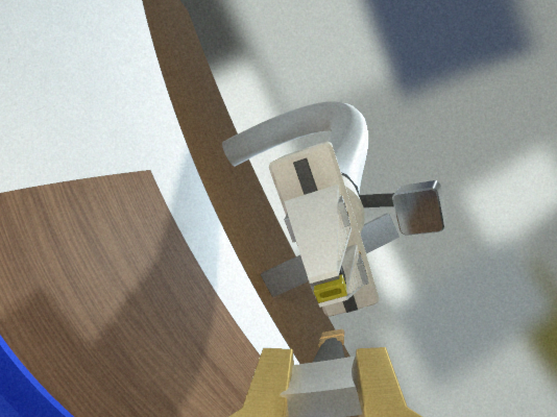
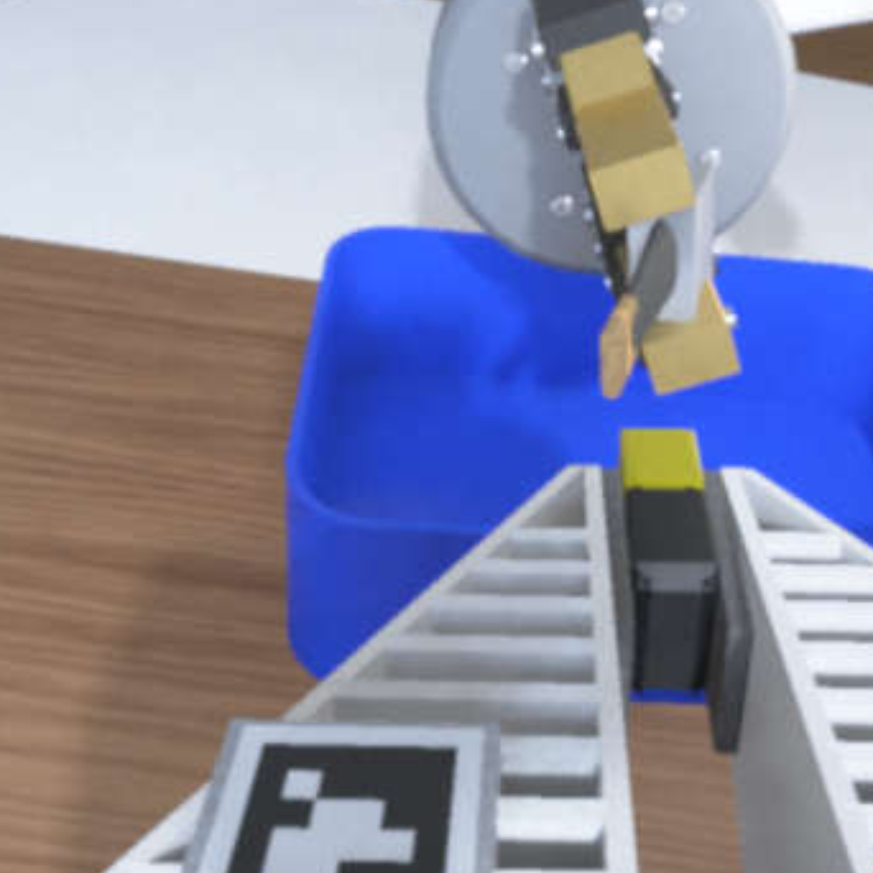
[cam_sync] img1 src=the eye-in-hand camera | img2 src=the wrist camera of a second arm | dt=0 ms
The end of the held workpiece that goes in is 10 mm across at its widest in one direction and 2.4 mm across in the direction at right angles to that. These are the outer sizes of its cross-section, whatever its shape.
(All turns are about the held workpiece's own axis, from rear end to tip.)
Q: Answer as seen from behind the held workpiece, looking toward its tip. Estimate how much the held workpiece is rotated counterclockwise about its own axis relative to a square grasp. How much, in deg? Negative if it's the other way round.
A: 13
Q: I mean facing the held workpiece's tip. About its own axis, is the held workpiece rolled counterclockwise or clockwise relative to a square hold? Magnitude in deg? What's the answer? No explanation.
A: Clockwise, 13 deg
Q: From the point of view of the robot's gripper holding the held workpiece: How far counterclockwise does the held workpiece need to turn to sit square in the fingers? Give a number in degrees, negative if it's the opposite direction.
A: -13
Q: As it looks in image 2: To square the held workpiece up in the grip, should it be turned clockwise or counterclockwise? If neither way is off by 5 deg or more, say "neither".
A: Counterclockwise
